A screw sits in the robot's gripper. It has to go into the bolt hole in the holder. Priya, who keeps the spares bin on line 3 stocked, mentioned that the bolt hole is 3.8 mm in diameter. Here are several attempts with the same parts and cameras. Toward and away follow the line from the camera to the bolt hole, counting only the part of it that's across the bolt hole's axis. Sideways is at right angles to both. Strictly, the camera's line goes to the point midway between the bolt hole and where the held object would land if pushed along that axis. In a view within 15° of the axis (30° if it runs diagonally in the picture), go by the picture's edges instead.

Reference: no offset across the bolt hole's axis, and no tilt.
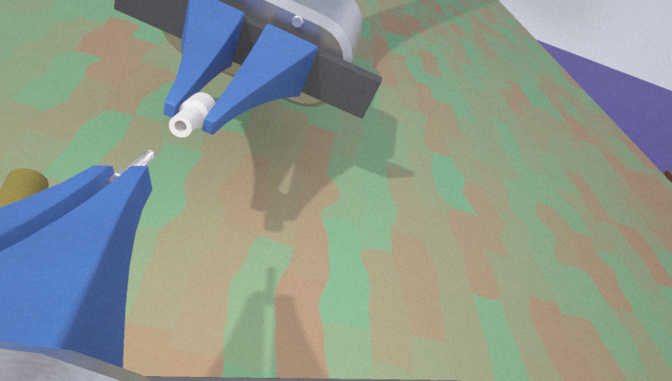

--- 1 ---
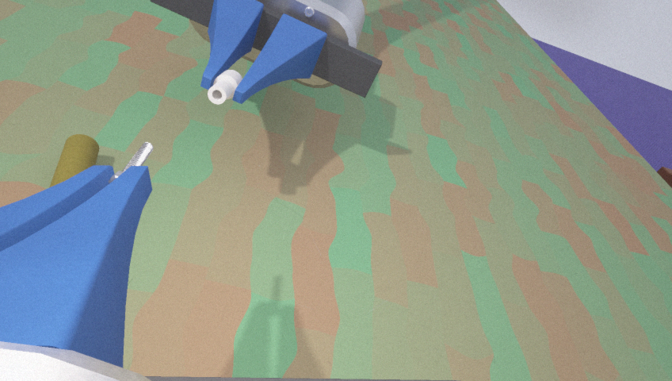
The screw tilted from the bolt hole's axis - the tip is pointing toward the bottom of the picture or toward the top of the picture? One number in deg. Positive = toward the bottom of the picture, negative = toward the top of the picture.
-9

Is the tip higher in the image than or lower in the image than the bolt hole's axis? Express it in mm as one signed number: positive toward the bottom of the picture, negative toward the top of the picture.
-0.7
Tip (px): (148, 146)

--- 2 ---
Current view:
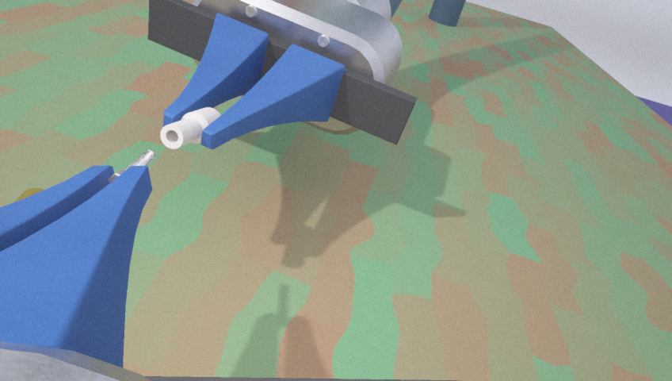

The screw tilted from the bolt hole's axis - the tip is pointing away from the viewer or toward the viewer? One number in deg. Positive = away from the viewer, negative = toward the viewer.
6

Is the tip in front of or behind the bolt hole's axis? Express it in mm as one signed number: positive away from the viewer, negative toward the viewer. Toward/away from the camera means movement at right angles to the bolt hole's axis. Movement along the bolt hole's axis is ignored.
1.0
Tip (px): (149, 154)

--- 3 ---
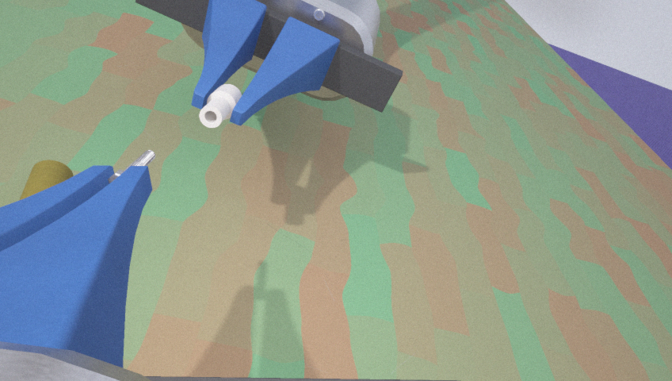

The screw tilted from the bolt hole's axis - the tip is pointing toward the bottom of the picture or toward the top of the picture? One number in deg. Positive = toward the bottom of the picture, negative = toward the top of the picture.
0

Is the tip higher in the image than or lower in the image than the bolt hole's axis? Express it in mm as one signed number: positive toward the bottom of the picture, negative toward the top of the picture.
2.8
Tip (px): (150, 154)

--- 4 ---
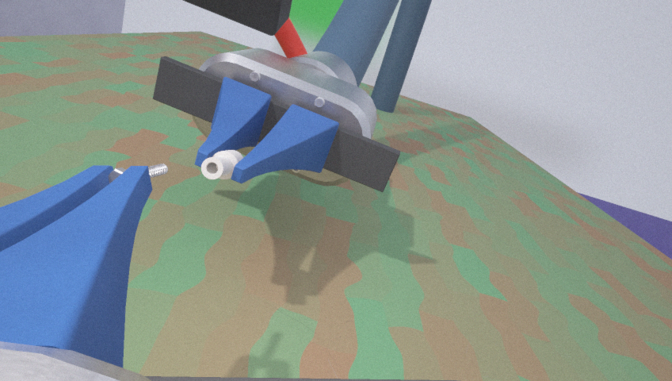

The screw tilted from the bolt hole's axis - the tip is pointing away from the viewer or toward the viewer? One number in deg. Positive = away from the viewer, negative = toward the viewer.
-11

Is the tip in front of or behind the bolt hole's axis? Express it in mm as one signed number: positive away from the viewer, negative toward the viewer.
5.3
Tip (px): (163, 168)

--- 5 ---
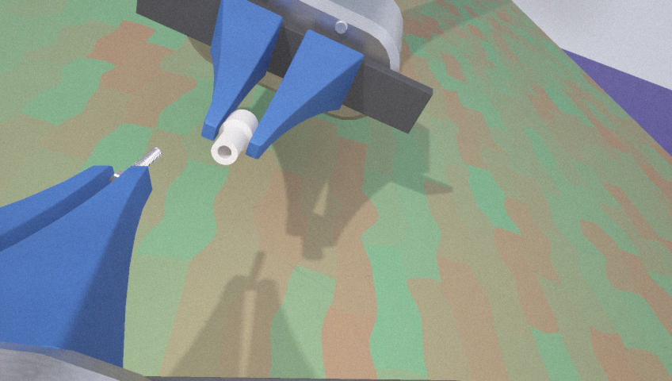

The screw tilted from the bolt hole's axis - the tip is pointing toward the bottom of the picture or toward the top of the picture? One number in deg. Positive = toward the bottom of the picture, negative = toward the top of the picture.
-3

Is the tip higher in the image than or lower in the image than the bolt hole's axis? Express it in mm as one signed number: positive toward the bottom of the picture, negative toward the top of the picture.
-0.9
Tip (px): (156, 152)

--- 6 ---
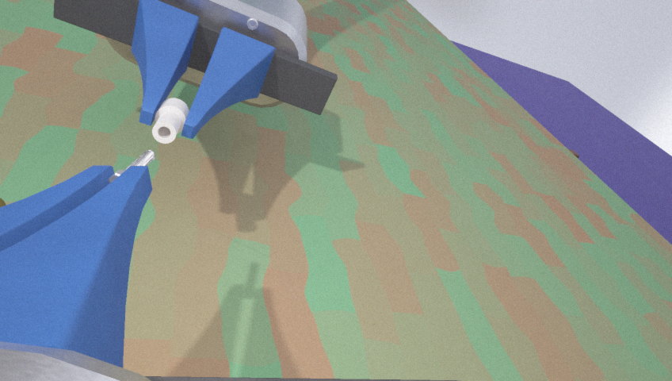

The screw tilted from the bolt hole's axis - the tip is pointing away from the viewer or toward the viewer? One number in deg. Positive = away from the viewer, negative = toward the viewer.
-7

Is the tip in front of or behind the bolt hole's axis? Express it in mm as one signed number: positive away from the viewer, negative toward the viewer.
-1.2
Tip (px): (149, 154)

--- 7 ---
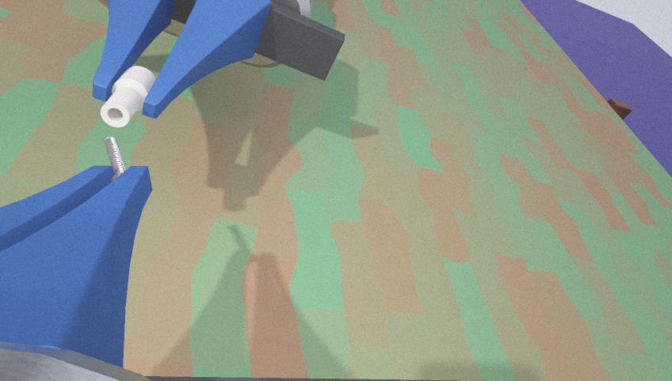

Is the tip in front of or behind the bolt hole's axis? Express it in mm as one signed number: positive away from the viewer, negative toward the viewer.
2.6
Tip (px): (110, 141)
